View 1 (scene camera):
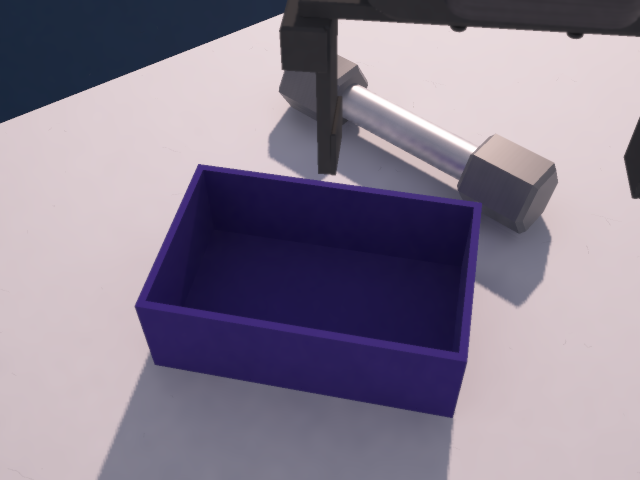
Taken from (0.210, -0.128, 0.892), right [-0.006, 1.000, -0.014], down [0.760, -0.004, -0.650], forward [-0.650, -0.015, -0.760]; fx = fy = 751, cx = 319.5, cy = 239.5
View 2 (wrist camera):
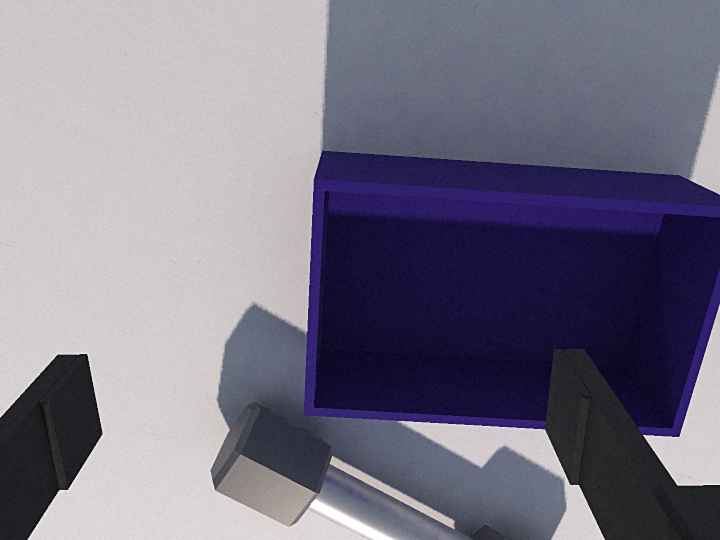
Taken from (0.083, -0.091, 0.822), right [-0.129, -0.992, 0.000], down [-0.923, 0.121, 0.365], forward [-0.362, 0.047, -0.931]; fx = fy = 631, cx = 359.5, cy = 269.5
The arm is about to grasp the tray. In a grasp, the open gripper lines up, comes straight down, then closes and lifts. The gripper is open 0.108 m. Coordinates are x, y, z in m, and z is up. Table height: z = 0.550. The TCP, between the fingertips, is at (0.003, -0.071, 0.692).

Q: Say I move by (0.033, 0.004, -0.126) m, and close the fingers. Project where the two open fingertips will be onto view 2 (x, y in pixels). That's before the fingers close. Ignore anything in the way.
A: (183, 156) and (449, 153)

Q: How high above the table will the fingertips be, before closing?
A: 0.016 m

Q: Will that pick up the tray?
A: No.

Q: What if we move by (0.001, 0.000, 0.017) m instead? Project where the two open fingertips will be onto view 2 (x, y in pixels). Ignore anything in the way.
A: (64, 432) and (570, 427)
